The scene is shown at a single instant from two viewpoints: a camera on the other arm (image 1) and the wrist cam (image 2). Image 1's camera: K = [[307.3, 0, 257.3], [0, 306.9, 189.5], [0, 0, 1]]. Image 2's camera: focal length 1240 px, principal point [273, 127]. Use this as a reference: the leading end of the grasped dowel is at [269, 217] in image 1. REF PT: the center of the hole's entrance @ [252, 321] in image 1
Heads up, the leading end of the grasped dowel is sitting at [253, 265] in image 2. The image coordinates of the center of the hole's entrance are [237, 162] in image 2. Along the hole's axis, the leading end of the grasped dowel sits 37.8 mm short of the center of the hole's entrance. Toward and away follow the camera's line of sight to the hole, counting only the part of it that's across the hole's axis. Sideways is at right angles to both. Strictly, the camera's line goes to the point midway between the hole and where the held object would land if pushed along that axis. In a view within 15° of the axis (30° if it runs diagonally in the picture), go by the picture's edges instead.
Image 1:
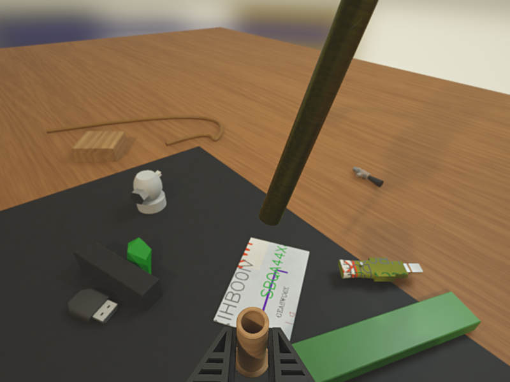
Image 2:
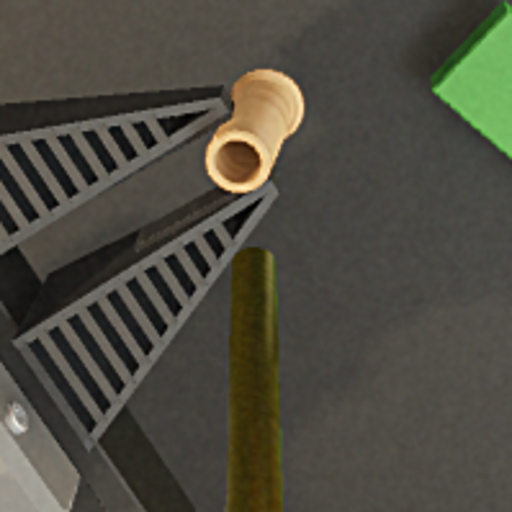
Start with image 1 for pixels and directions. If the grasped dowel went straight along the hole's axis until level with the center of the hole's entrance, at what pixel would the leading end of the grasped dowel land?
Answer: [263, 297]

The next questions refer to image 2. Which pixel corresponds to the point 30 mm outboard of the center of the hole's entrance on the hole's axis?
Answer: [197, 244]

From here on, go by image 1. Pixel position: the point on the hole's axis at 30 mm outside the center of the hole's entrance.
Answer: [254, 262]

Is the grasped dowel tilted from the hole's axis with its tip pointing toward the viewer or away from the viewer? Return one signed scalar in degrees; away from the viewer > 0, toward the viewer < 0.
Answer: -3

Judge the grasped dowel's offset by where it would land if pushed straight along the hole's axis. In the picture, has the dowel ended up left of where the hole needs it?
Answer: No

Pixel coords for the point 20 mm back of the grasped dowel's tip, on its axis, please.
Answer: [296, 152]

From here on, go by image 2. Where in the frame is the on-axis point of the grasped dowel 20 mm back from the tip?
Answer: [254, 372]

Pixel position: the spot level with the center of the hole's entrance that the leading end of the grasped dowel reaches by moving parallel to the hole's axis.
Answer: [294, 157]

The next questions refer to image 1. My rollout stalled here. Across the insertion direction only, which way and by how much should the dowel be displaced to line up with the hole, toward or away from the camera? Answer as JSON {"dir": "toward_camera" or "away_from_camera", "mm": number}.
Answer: {"dir": "toward_camera", "mm": 8.6}

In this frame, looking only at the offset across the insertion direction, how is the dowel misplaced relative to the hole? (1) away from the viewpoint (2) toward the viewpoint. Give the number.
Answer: 1

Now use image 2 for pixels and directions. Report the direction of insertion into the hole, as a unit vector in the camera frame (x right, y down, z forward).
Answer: [0.15, -0.34, 0.93]

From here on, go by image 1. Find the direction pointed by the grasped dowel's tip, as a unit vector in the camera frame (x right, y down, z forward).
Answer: [-0.27, 0.77, 0.58]

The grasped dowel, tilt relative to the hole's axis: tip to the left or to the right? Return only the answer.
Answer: left

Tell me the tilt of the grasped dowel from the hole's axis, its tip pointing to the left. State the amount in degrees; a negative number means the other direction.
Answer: +14

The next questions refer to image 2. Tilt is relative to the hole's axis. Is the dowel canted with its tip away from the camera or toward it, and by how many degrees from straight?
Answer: Tip toward the camera, 7°

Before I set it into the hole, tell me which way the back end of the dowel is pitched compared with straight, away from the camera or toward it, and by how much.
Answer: Away from the camera by 7°
